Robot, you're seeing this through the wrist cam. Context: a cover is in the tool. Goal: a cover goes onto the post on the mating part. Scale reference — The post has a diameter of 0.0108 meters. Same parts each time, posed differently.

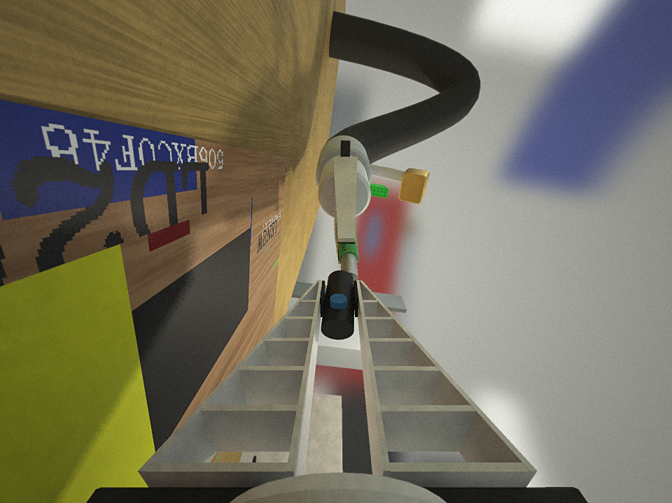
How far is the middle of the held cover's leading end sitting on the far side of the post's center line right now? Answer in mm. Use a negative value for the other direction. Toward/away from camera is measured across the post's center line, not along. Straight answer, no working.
-2.1
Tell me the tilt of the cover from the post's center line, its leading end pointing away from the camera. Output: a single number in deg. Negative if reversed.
0

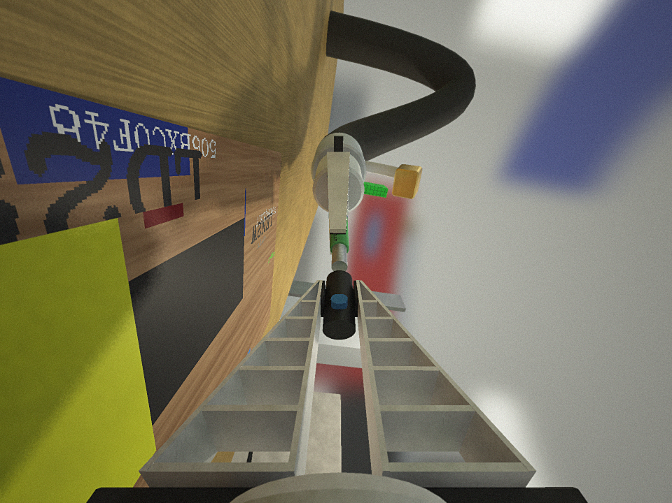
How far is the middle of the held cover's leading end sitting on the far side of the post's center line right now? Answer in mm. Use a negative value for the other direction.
0.0
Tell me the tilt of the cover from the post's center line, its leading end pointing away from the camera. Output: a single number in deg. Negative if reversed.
0

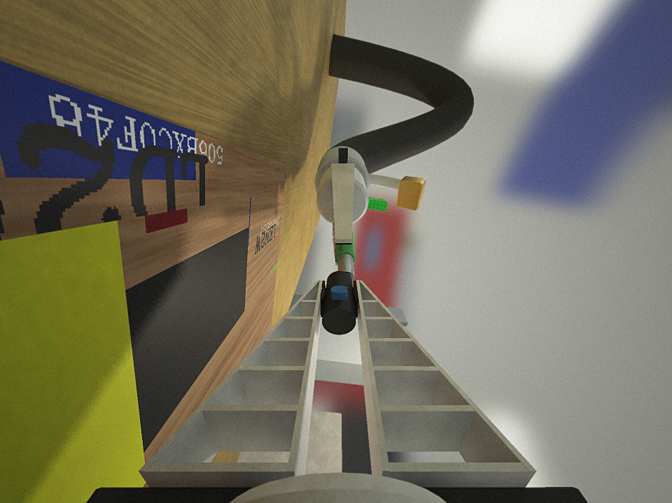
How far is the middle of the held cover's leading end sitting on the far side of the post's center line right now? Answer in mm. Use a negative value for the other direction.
-0.1
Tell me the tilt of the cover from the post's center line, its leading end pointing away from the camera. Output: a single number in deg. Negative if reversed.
9

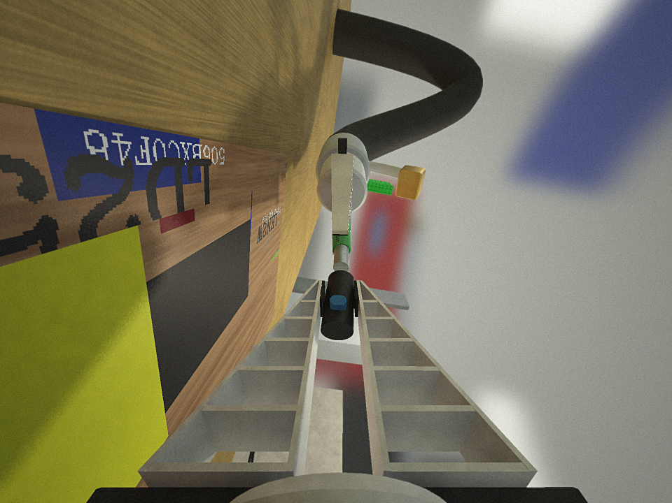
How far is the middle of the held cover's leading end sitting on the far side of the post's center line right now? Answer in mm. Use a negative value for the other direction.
-4.6
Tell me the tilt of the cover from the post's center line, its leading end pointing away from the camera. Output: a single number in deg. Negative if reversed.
-1

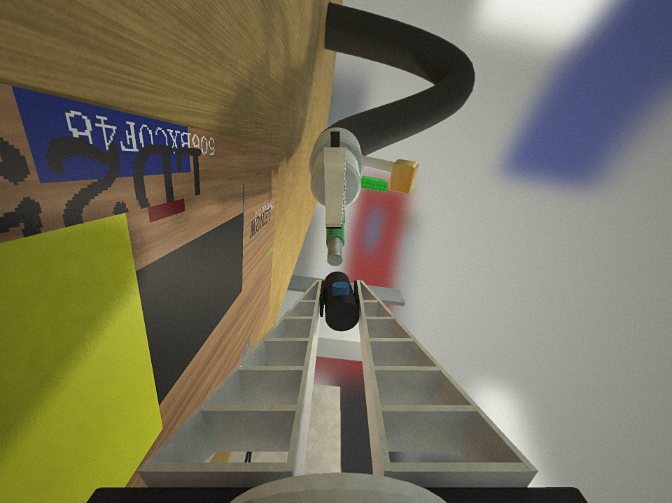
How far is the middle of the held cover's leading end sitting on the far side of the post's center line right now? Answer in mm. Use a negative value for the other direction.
1.8
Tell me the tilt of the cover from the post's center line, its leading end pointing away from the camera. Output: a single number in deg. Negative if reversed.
19

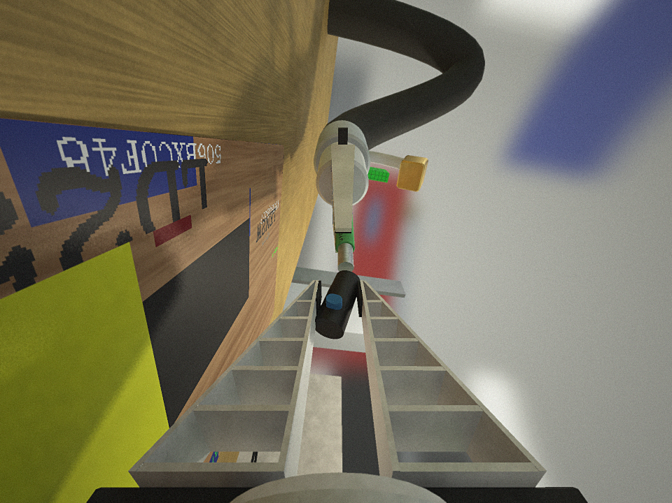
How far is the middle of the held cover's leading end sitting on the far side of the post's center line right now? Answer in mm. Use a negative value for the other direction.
-1.2
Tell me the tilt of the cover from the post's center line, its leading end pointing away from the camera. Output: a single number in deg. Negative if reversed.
2

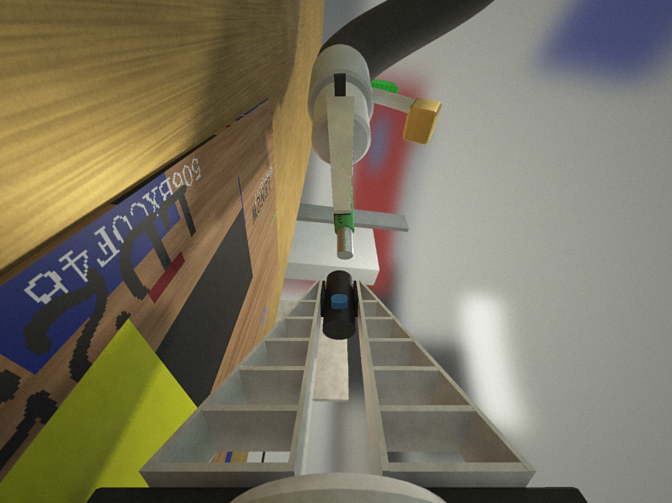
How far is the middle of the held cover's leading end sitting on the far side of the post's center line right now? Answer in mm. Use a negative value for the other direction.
0.2
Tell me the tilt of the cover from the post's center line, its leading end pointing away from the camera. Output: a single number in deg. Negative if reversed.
20

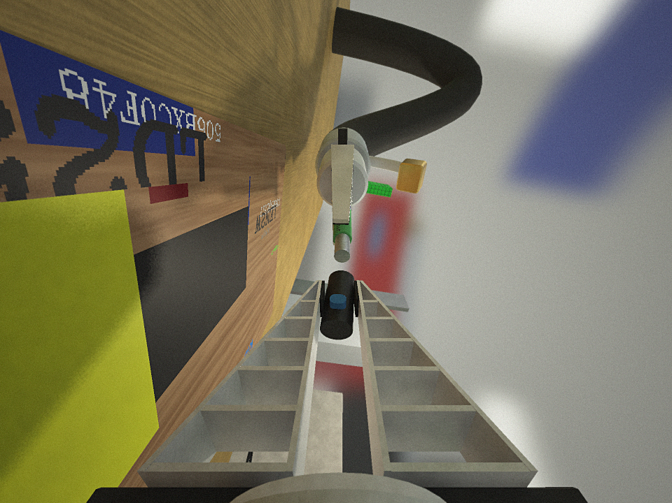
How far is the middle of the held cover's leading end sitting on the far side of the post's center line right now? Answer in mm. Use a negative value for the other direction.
5.5
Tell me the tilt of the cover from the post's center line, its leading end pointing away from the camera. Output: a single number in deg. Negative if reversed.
0
